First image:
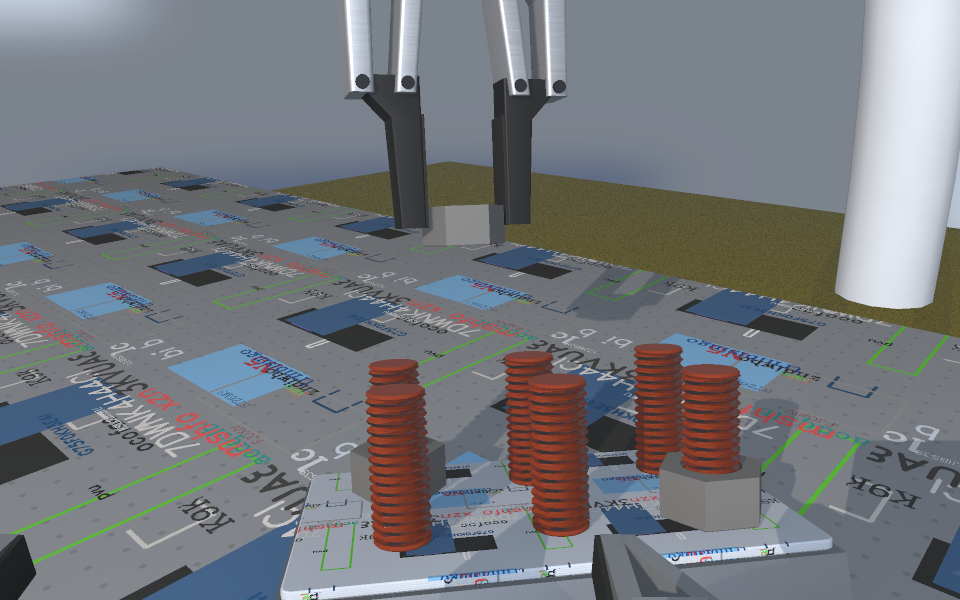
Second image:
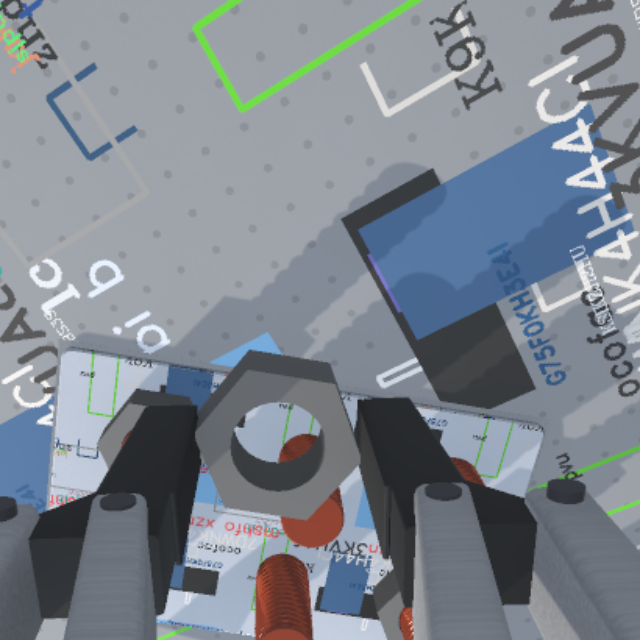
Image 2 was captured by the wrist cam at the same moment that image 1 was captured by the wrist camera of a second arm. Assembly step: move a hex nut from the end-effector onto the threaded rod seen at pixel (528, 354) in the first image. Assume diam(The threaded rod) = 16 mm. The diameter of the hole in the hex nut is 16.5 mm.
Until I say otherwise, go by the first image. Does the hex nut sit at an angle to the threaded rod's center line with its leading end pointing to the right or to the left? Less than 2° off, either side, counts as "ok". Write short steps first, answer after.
Leading end at [464, 244]
10 mm back along its center line: [463, 216]
If it were straight, that would be at [463, 216]
The difference has a component of 0.0 px to the right
At about 2.81 px/mm, that's 0.0 / 2.81 = 0.0 mm
Its back end leans asin(0.0 / 10) = 0° that way
Final answer: ok
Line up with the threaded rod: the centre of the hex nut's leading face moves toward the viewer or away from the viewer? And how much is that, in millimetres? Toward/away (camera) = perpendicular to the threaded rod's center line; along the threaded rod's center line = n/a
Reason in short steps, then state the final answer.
The first image: leading end at [464, 244], threaded rod at [528, 354]
The second image: leading end at [277, 421], threaded rod at [312, 520]
Let g be the gap along the axis, d the offset away from the first image's camera, and s the offset to the right in the first image
s ≈ -20.2 mm
In the first image it looks 39.8 mm out along the axis: 0.98 g + 0.17 d + 0.01 s = 39.8
In the second image it looks -19.0 mm out along the axis: 0.44 g - 0.81 d + 0.38 s = -19.0
Solving: g = 35.1 mm, d = 33.0 mm
Final answer: Toward, 33.0 mm
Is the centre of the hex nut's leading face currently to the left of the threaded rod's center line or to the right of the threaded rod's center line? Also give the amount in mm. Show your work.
Leading end at [464, 244], threaded rod at [528, 354]
Gap along the axis ≈ 34.8 mm
Pushed straight on, it lands at [468, 341]
Its miss has a component of 59.6 px to the left
Scale that way ≈ 2.95 px/mm
Offset = 59.6 / 2.95 = 20.2 mm
Final answer: Left, 20.2 mm
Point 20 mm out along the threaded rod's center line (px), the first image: [526, 292]
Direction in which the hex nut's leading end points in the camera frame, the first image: [0.04, 0.99, 0.10]
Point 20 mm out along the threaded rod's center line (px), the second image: [317, 560]
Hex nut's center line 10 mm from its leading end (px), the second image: [278, 440]
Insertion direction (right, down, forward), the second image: [0.01, -0.39, 0.92]
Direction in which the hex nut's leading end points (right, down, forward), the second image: [0.01, -0.39, 0.92]
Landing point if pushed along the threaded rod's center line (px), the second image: [275, 370]
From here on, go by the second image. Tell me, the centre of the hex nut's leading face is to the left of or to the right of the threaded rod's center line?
Left
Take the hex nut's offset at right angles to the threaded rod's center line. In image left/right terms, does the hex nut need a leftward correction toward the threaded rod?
No
